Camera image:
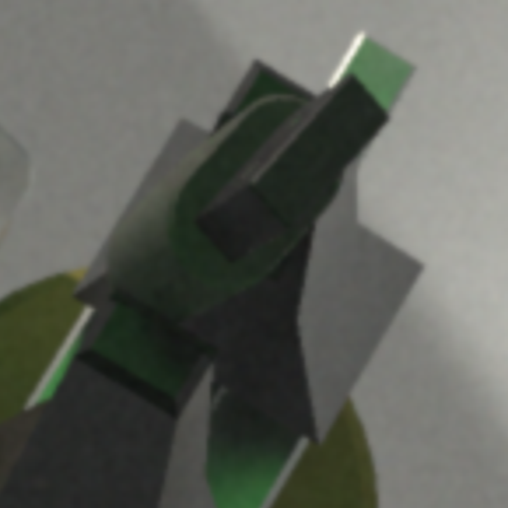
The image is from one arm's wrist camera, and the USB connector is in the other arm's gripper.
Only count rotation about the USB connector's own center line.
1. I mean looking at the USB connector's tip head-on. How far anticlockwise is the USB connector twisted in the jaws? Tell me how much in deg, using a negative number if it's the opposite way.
-10.6

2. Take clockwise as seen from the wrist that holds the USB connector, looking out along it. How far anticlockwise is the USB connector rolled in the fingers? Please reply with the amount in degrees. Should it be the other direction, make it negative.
10.6
